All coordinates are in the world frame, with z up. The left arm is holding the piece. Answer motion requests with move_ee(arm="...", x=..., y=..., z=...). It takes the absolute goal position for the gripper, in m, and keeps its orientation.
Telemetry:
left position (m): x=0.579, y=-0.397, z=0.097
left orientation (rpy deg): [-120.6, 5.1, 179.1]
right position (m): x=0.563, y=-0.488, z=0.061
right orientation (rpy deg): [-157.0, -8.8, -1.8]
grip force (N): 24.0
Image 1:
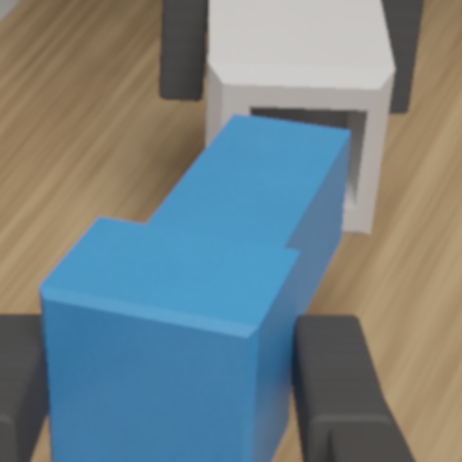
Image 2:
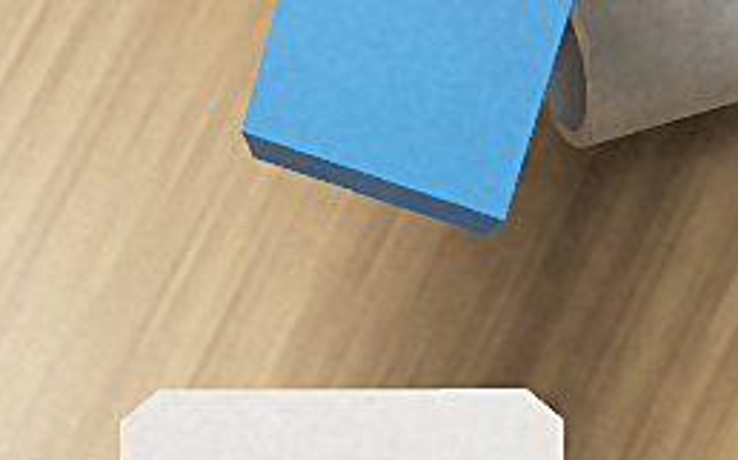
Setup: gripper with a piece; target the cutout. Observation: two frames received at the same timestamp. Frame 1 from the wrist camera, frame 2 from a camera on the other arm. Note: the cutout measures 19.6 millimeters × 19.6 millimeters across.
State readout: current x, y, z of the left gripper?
x=0.579, y=-0.397, z=0.097
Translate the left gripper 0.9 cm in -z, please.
move_ee(arm="left", x=0.579, y=-0.397, z=0.088)
